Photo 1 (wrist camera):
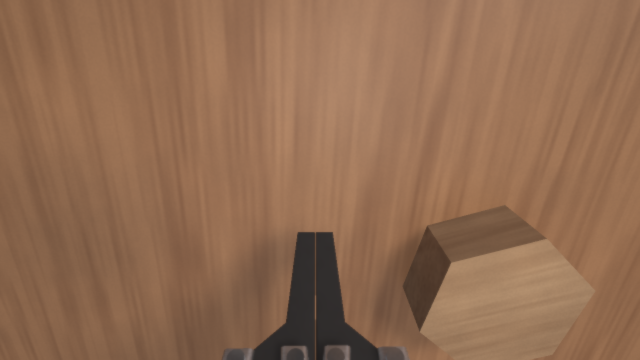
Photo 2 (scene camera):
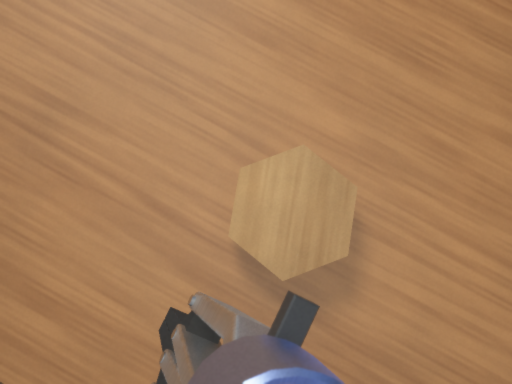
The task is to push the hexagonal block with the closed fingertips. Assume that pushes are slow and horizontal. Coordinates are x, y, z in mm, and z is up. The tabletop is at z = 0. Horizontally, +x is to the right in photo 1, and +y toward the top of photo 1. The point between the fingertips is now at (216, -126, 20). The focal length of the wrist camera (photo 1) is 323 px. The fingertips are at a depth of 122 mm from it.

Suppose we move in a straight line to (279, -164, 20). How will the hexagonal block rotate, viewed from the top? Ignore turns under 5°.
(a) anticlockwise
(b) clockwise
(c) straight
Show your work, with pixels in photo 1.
The push goes from (315, 244) to (462, 321).
In photo 1, it goes mostly right.
The center of mass is at (488, 288). Projected to the push's height, it's at (496, 299).
The push's line passes below the center of mass.
Pushing right, below the center of mass, turns it counterclockwise.
Answer: a
